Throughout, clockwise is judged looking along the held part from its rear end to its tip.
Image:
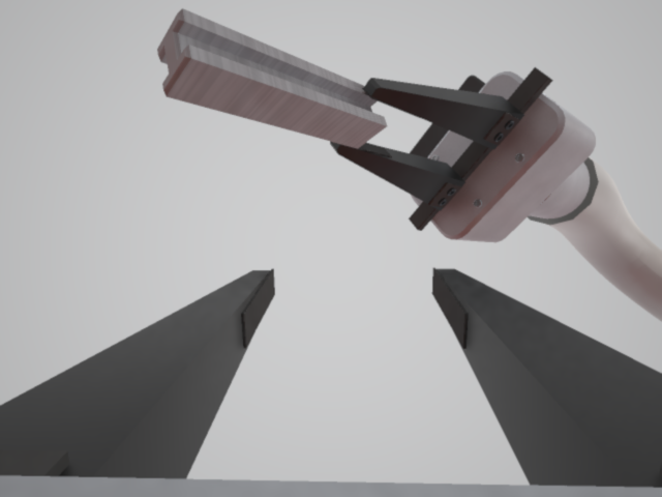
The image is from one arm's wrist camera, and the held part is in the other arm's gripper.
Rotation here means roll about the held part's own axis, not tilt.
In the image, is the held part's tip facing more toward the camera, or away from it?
Toward

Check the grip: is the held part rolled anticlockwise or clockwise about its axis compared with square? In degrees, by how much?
22° anticlockwise

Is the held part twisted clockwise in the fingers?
No
